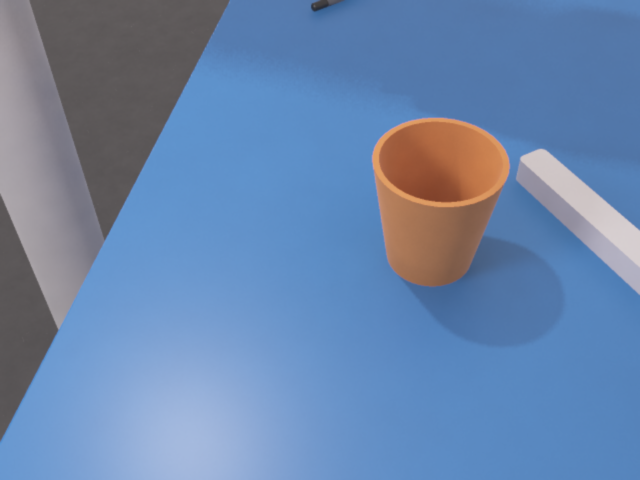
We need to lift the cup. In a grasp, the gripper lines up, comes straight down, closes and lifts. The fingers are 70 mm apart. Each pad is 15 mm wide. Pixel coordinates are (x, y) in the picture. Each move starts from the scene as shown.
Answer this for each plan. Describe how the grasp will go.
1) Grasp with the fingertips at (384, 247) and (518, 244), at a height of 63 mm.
The fingers miss it, and close on air.
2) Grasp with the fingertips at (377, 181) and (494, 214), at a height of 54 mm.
A finger hits the cup on the way in.
